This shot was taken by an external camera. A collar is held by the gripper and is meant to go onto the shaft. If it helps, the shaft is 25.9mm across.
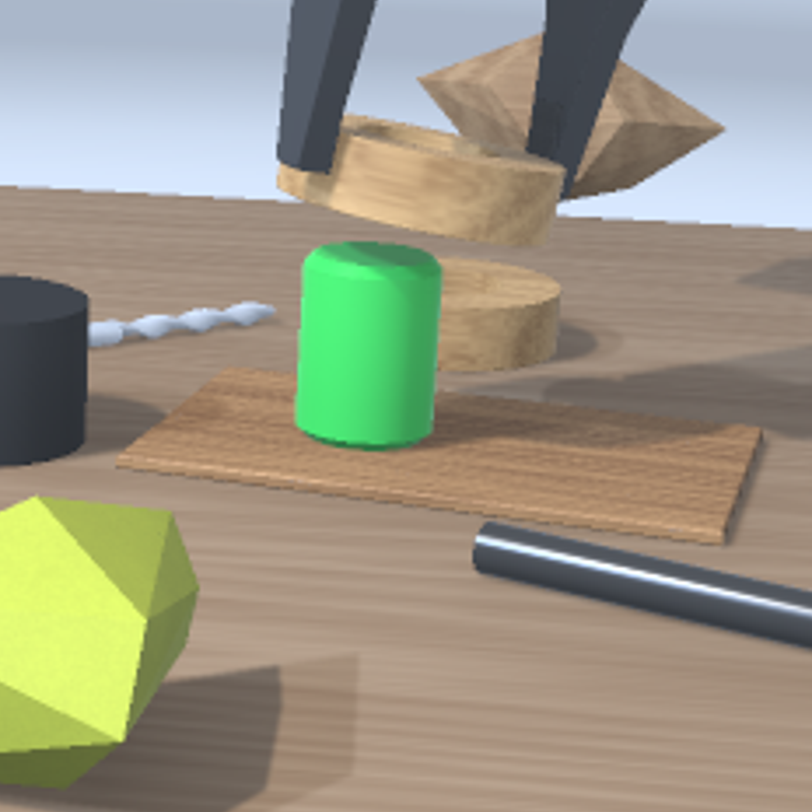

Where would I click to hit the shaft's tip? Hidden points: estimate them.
(374, 254)
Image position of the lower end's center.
(411, 213)
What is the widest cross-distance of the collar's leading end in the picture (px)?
279 px
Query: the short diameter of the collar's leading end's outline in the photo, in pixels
33 px
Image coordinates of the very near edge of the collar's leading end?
(412, 230)
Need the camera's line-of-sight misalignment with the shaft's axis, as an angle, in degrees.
78.0 deg
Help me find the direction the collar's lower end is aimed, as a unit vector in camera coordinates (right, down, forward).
[-0.20, 0.96, 0.22]
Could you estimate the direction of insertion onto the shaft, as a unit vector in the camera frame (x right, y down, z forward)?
[-0.03, 0.96, 0.27]
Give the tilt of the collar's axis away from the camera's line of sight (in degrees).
83.4 deg
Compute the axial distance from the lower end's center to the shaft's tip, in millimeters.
8 mm
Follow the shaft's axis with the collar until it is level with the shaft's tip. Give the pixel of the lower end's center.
(408, 253)
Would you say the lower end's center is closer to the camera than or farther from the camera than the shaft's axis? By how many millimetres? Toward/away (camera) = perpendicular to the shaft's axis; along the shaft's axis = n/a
Hard to tell from this view: somewhere between 5 mm closer and 9 mm farther. A closer look or another angle would help.
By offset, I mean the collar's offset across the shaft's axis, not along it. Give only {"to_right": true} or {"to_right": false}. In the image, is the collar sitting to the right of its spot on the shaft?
{"to_right": true}
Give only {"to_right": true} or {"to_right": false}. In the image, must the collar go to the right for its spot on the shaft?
{"to_right": false}
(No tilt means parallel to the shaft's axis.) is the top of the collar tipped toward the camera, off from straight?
no
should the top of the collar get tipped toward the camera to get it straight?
yes
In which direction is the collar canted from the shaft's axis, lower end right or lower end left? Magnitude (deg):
left, 8.9 deg
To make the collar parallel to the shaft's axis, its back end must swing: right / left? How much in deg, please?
left, 8.9 deg
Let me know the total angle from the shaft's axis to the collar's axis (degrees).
9.9 deg
